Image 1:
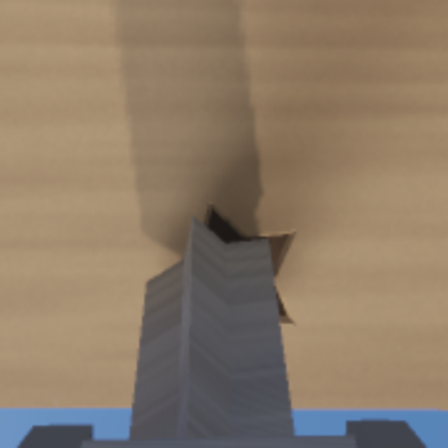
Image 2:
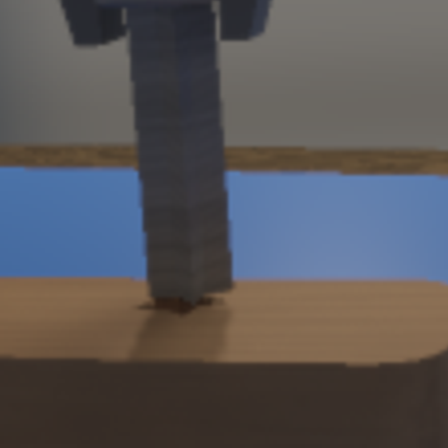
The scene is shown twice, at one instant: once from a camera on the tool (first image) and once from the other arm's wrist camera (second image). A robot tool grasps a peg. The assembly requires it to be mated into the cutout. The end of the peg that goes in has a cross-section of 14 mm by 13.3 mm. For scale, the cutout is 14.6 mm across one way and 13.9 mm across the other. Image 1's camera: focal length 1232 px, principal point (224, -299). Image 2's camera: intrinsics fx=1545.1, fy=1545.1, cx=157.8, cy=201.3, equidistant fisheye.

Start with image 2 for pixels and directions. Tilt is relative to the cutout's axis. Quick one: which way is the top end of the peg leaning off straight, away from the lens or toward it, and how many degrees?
Toward the lens, 2°
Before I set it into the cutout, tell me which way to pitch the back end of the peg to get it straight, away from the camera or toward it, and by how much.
Away from the camera by 2°
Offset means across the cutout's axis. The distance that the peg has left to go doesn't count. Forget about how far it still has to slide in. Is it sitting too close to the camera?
Yes
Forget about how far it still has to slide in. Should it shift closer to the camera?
No
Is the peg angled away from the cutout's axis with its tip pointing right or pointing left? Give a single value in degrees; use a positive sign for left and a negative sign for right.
-1
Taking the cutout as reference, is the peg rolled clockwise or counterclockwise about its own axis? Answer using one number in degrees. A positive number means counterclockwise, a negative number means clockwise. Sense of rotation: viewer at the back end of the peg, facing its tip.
1
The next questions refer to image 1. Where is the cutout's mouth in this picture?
(232, 277)
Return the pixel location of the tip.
(214, 278)
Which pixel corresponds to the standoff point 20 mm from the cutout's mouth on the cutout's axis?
(236, 371)
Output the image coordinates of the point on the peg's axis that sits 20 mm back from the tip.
(215, 368)
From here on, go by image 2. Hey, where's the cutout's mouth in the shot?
(179, 301)
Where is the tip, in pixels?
(190, 291)
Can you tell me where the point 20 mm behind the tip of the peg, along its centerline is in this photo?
(181, 174)
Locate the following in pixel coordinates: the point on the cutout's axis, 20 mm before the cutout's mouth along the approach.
(172, 183)
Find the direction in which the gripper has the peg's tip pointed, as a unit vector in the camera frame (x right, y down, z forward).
[0.08, 0.97, 0.24]
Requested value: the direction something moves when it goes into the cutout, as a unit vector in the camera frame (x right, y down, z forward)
[0.06, 0.98, 0.21]
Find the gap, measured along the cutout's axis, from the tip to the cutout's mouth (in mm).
1.8 mm
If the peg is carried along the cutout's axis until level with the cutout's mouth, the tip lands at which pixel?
(190, 302)
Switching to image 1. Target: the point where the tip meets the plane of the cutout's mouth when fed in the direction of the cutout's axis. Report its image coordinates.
(214, 271)
